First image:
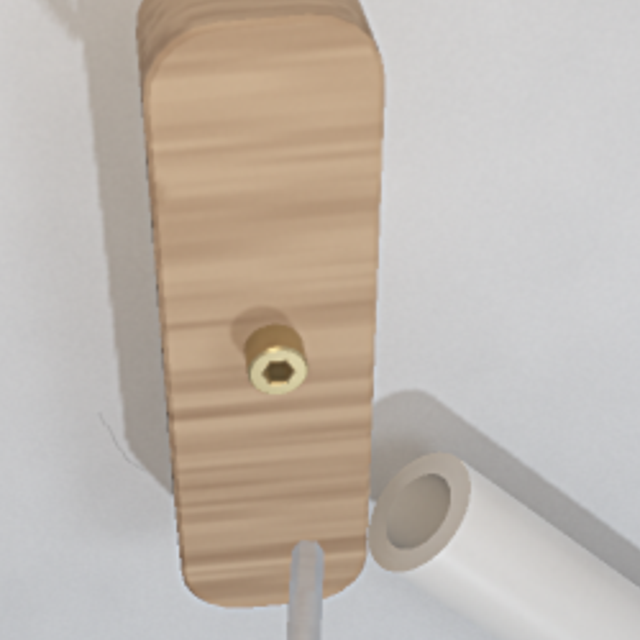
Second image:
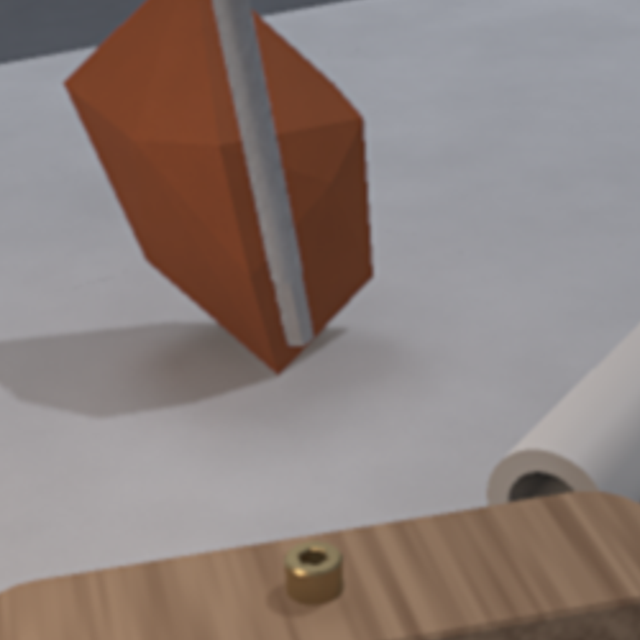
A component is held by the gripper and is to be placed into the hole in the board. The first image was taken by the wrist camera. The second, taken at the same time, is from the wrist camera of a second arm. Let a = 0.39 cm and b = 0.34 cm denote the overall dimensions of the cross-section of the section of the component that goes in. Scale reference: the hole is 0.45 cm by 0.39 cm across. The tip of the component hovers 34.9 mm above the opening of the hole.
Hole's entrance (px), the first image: [278, 372]
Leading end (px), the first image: [307, 550]
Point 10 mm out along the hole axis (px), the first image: [287, 419]
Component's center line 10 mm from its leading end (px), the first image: [305, 603]
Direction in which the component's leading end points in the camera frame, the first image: [0.11, -0.53, 0.84]
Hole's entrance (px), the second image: [313, 556]
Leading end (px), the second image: [300, 338]
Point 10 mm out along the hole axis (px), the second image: [309, 498]
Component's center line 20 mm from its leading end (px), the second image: [272, 204]
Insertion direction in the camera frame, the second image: [0.05, 0.80, 0.60]
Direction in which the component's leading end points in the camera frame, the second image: [0.16, 0.66, 0.73]
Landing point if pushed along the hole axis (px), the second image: [312, 559]
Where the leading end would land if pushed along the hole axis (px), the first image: [273, 372]

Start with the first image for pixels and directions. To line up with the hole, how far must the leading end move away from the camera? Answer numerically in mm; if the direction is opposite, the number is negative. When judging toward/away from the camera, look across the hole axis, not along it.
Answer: 0

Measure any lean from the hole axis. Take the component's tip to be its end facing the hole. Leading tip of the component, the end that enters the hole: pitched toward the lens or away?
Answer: Away

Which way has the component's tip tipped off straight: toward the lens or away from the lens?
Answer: Away from the lens, by 10°.

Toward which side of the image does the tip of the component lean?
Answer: Right

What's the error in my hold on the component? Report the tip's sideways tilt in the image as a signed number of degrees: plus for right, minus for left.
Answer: 8°

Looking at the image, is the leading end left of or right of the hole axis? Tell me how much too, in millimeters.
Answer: 1 mm left
